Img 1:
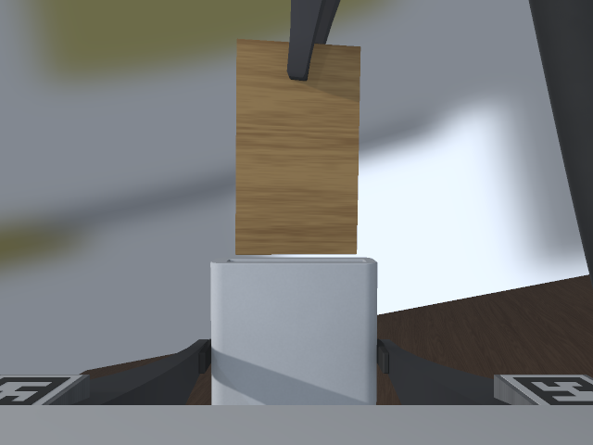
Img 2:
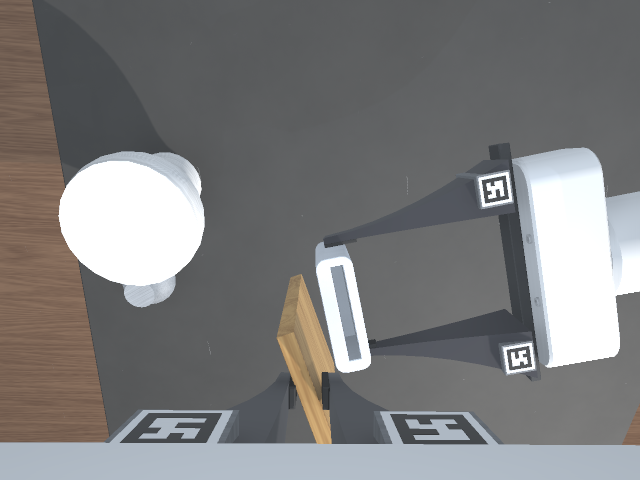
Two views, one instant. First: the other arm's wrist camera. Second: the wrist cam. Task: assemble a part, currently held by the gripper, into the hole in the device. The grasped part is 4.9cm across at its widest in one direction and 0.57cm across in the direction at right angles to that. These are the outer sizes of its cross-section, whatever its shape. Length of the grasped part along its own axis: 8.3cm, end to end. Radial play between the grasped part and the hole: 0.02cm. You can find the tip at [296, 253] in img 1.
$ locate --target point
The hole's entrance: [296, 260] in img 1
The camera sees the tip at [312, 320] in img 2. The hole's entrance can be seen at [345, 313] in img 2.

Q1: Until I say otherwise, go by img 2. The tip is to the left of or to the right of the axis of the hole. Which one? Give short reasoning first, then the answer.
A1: Tip at [312, 320], hole at [345, 313]
Gap along the axis ≈ 0.4 mm
Pushed straight in, it lands at [312, 320]
Its miss has a component of 33.8 px to the left
Scale that way ≈ 2.01 px/mm
Offset = 33.8 / 2.01 = 16.8 mm
Answer: left

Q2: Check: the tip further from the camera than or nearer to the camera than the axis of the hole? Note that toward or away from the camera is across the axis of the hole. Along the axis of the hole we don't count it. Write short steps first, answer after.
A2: Img 2: tip at [312, 320], hole at [345, 313]
Img 1: tip at [296, 253], hole at [296, 260]
Let g be the gap along the axis, d the offset away from img 2's camera, and s the offset to the right in img 2
s ≈ -16.9 mm
In img 2 it looks 0.1 mm out along the axis: 0.32 g + 0.94 d + 0.11 s = 0.1
In img 1 it looks 2.7 mm out along the axis: 0.99 g + 0.01 d - 0.13 s = 2.7
Solving: g = 0.5 mm, d = 1.9 mm
Answer: further

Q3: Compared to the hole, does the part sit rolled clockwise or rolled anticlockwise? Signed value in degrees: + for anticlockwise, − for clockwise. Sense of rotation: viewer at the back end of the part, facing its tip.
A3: +8

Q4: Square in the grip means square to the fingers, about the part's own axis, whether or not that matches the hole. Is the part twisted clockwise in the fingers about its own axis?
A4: no
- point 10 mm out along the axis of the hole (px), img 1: [296, 233]
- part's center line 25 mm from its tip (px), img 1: [297, 192]
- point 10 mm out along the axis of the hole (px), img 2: [347, 320]
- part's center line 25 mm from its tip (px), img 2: [312, 338]
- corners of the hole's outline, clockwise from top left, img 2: [330, 267], [342, 264], [361, 358], [349, 360]
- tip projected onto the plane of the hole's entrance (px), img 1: [296, 254]
